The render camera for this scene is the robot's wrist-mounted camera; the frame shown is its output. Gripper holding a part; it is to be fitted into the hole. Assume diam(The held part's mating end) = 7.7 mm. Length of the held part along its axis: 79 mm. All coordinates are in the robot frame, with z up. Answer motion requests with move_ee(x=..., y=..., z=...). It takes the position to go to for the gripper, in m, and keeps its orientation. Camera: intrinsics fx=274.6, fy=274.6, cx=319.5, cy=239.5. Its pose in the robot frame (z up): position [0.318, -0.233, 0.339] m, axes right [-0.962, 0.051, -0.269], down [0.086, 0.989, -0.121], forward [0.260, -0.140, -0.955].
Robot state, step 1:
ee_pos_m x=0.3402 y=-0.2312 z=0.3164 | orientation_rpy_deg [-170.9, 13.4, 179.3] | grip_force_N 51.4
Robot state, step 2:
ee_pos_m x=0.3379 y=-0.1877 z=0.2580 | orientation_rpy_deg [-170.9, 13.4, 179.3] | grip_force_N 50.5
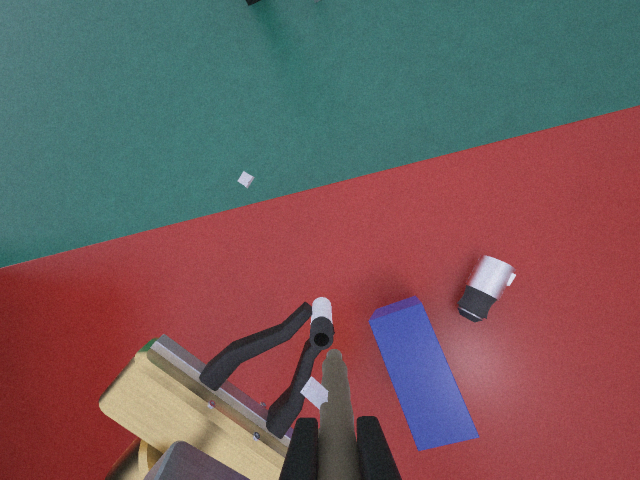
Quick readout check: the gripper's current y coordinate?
-0.1877 m

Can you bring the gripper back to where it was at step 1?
move_ee(x=0.3402, y=-0.2312, z=0.3164)

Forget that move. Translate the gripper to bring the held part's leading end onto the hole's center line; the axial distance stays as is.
move_ee(x=0.3437, y=-0.1892, z=0.2600)

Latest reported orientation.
[-170.9, 13.4, 179.3]
